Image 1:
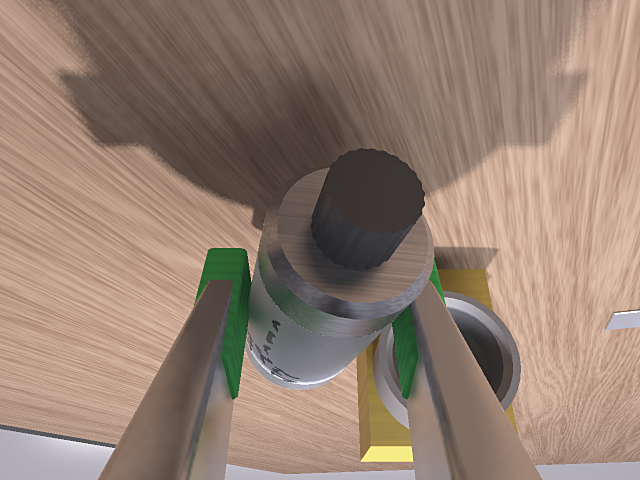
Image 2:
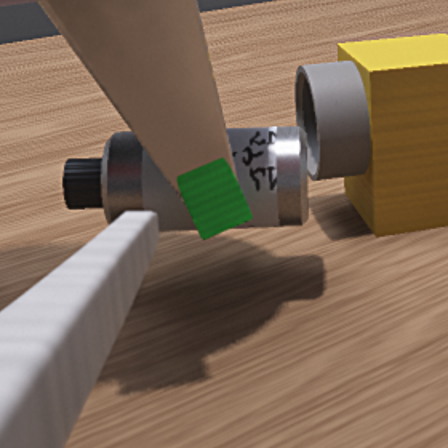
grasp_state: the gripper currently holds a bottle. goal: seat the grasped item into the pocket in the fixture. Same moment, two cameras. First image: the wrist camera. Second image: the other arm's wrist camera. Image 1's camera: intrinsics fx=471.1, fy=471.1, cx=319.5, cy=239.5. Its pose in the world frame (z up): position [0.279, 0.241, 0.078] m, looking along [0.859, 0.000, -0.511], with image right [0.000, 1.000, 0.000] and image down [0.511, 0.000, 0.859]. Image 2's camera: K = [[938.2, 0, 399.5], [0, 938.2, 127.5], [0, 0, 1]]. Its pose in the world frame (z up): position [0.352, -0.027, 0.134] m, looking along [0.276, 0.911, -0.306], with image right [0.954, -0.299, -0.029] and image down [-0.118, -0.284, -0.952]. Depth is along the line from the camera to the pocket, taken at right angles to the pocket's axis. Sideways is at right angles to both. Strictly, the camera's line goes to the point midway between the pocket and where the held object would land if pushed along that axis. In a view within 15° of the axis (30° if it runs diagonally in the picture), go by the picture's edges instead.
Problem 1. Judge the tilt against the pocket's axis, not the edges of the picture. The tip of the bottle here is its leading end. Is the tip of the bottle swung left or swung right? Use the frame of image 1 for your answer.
It's swung left.
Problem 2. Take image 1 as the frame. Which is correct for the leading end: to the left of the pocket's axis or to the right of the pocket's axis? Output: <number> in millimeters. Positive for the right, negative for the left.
-41.1
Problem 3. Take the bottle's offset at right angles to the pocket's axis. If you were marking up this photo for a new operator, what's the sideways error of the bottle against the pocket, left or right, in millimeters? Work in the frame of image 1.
Left, 41.1 mm
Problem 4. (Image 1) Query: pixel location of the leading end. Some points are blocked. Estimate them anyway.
(298, 334)
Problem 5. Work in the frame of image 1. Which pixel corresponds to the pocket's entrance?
(449, 354)
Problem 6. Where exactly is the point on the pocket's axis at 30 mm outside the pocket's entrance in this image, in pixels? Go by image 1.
(479, 315)
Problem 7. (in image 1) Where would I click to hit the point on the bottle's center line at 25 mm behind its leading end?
(316, 301)
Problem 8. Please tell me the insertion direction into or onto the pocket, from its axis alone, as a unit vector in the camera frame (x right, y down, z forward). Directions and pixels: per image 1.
[0.00, 0.51, 0.86]
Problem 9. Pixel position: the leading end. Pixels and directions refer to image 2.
(307, 175)
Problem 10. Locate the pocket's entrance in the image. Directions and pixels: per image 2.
(306, 123)
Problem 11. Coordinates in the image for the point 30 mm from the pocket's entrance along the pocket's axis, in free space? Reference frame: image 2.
(218, 133)
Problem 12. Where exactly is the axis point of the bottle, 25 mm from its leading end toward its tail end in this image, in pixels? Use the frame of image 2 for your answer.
(223, 178)
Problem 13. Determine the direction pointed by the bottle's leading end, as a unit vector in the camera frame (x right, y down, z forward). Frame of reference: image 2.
[1.00, -0.03, 0.09]
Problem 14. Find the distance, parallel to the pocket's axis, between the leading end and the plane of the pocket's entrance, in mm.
8.9 mm
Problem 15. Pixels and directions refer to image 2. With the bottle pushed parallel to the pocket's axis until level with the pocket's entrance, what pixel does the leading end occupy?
(336, 171)
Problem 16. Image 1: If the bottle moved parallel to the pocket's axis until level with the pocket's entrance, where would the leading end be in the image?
(299, 345)
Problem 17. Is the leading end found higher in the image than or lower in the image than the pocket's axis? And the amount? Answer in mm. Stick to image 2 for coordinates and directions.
16.7 mm lower
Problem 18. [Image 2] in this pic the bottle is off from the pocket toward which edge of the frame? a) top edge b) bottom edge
b
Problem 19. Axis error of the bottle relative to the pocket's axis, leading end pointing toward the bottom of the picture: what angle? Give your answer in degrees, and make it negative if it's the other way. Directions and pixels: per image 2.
5
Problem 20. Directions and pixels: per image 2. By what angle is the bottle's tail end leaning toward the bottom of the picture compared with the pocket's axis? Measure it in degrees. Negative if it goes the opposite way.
-5
